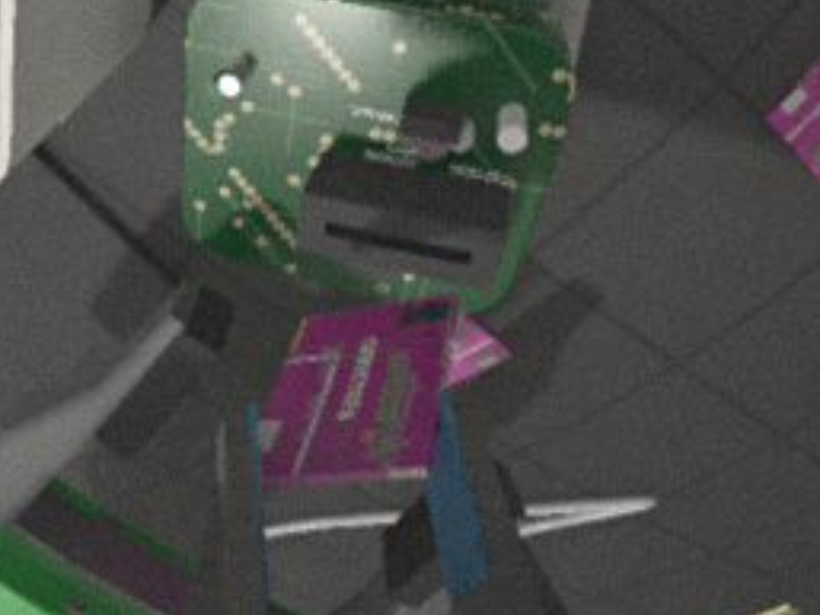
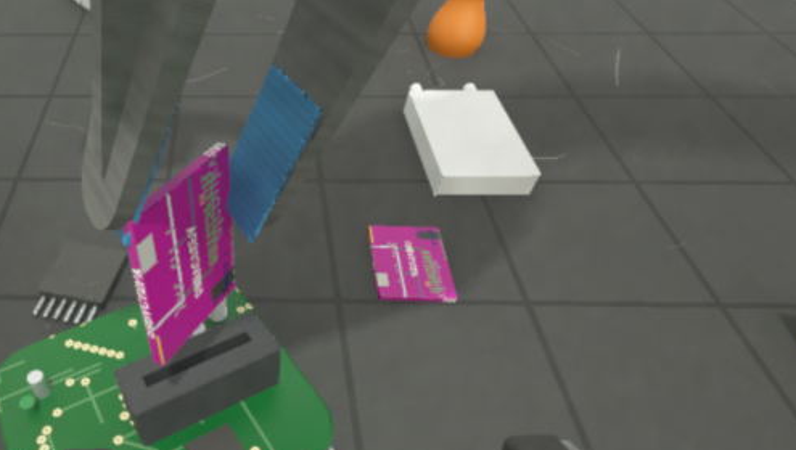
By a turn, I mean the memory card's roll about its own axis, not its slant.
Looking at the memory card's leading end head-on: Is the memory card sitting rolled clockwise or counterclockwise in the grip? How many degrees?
26° clockwise
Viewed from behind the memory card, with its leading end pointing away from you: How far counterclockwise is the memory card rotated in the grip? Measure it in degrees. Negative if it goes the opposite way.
26
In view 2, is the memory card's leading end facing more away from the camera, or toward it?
Away
